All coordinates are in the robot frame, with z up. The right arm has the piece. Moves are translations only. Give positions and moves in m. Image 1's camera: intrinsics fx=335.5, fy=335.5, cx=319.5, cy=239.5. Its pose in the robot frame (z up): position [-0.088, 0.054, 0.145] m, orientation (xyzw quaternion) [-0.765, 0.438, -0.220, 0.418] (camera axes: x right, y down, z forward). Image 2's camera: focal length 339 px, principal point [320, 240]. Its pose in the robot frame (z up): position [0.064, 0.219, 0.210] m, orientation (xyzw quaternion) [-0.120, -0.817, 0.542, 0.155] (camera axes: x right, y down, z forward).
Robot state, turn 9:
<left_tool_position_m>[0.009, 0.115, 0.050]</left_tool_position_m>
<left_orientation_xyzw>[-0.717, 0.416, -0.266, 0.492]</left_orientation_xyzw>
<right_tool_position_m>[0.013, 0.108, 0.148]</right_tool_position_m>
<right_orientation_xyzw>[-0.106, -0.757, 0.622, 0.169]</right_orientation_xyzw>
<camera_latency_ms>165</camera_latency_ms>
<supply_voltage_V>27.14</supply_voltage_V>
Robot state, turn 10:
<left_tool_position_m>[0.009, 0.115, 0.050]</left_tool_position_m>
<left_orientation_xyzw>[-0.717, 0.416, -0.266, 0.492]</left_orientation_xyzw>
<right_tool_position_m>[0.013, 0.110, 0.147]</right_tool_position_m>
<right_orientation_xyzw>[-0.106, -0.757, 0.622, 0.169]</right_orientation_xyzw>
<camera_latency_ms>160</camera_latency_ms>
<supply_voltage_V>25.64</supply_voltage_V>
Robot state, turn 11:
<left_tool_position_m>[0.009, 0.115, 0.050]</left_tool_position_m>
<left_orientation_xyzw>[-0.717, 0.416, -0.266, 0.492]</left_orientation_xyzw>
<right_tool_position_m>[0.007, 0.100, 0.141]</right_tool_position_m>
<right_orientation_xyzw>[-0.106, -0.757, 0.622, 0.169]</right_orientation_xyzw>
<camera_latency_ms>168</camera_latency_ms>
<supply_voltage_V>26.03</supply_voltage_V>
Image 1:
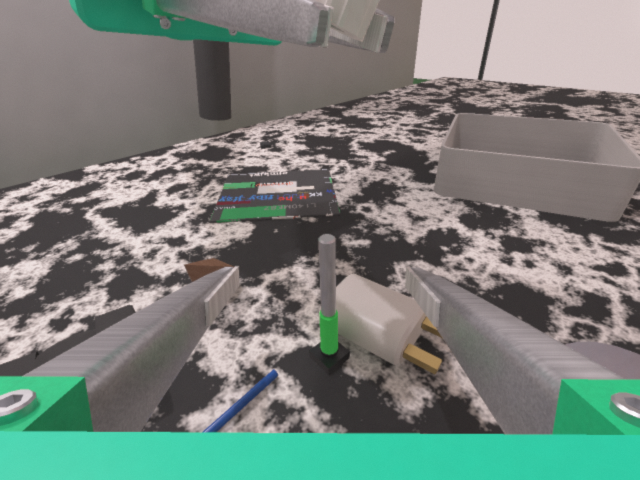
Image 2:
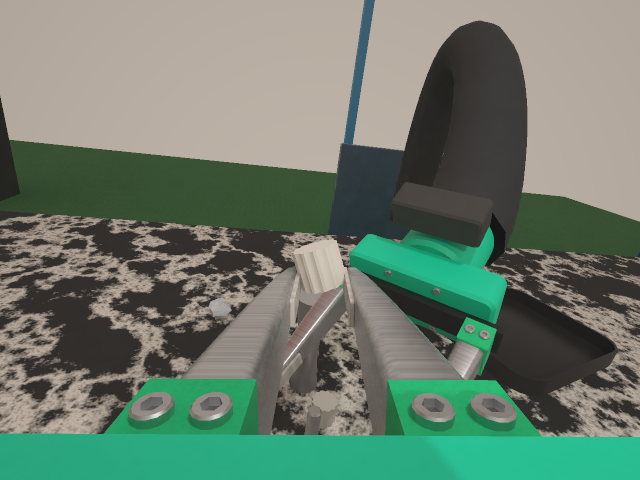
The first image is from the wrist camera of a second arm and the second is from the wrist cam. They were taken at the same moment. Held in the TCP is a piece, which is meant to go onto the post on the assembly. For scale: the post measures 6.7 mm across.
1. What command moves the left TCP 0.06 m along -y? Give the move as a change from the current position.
[0.000, -0.060, 0.000]
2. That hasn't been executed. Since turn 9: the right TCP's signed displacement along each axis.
[-0.006, -0.008, -0.007]
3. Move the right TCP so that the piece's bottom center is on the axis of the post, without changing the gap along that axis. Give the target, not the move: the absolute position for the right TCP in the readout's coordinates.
[0.003, 0.101, 0.141]
